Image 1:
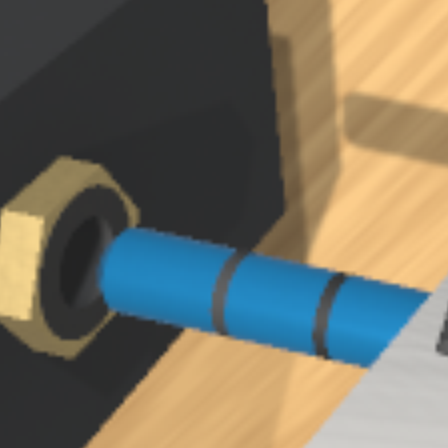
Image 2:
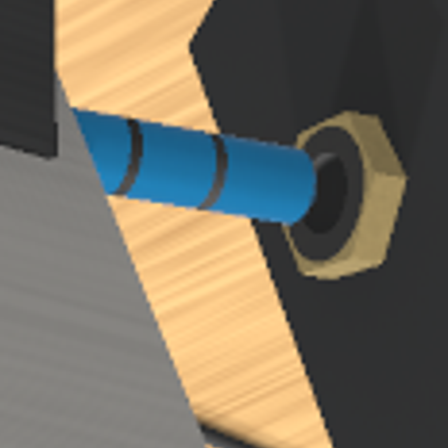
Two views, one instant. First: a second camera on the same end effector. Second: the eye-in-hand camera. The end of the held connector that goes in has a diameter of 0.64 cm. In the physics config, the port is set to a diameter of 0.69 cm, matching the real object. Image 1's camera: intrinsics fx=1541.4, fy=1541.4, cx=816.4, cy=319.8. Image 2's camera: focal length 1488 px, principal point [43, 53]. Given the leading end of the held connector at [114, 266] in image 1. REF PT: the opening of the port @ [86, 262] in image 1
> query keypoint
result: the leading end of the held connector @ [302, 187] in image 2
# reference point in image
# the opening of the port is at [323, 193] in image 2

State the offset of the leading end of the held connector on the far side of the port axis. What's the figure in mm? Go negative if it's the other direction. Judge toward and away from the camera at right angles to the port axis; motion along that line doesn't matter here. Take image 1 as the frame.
0
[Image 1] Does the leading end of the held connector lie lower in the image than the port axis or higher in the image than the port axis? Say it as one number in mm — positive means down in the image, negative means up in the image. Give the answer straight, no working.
0
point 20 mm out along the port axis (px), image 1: [350, 321]
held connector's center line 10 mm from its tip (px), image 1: [246, 296]
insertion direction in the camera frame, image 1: [-0.98, -0.21, 0.06]
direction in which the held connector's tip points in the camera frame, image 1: [-0.98, -0.21, 0.06]
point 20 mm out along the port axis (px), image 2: [107, 156]
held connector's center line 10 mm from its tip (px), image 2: [196, 169]
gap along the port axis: 2 mm
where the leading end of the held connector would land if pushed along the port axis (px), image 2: [322, 191]
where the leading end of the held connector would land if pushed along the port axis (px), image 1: [88, 261]
